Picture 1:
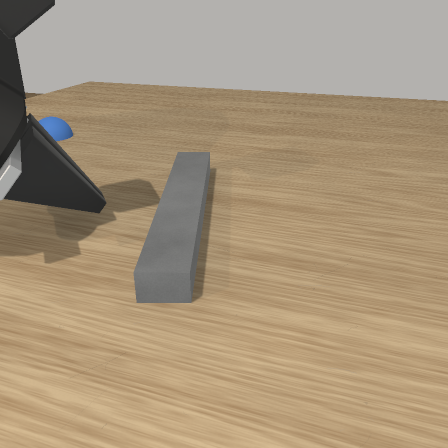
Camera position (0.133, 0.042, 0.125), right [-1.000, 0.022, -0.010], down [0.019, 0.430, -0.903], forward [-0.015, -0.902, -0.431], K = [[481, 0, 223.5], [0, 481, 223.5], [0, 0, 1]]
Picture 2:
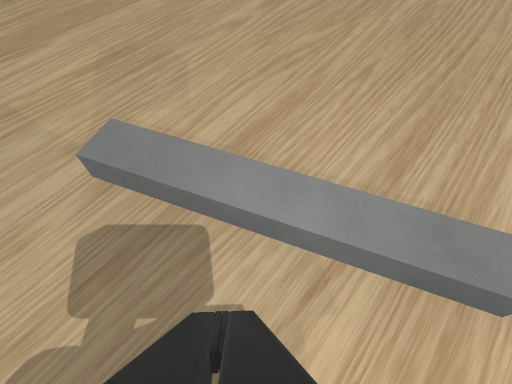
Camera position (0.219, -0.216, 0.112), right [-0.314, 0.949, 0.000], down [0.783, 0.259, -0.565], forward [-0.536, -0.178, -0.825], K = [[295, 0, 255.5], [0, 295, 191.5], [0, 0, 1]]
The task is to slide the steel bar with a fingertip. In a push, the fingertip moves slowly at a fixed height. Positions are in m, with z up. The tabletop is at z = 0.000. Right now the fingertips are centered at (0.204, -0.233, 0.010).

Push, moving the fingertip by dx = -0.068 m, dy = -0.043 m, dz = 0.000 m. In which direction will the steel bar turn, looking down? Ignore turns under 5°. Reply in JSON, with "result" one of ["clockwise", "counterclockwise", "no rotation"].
{"result": "clockwise"}
